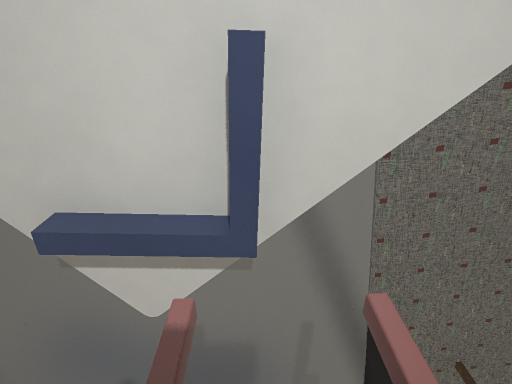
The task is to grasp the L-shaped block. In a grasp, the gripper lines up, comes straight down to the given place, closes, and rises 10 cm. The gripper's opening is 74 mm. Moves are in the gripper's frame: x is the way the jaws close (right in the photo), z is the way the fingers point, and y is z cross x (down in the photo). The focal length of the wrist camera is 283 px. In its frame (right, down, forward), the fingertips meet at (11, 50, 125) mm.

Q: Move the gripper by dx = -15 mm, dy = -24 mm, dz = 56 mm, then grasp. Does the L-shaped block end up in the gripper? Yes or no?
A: No

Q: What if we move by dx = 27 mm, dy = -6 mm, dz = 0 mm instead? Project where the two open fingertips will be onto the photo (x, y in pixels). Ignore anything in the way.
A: (258, 296) and (429, 291)

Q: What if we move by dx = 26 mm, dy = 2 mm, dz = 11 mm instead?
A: (255, 292) and (410, 288)
